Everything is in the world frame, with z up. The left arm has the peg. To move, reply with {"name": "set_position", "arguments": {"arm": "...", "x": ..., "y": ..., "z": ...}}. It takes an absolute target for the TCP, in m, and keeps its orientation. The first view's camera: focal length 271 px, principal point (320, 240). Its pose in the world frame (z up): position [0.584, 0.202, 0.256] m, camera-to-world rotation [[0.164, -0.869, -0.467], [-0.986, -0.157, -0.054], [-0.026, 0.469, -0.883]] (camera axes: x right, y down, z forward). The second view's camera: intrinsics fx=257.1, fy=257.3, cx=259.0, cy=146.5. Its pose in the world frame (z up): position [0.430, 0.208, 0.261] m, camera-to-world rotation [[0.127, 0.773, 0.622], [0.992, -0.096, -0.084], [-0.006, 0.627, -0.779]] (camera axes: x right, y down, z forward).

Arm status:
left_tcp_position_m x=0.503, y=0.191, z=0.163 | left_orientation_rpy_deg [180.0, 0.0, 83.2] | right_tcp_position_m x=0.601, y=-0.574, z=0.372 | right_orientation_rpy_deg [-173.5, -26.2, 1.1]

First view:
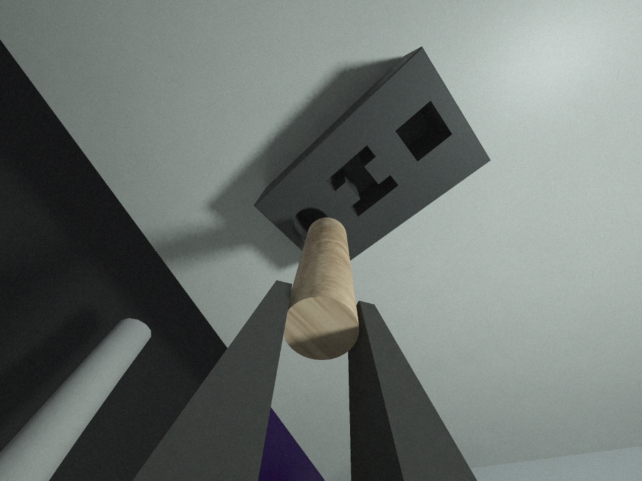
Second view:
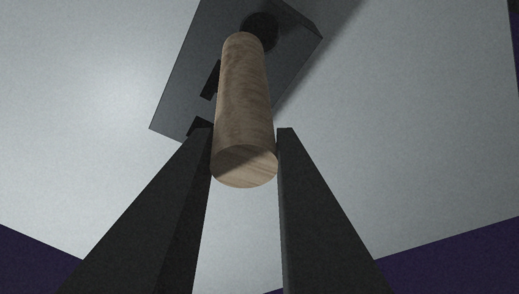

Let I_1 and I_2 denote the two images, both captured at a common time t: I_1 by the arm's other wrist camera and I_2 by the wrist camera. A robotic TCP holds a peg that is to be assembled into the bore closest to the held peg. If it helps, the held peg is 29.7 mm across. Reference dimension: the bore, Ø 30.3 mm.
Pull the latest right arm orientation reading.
[-173.5, -26.2, 1.1]
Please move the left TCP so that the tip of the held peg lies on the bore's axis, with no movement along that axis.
{"name": "set_position", "arguments": {"arm": "left", "x": 0.498, "y": 0.204, "z": 0.163}}
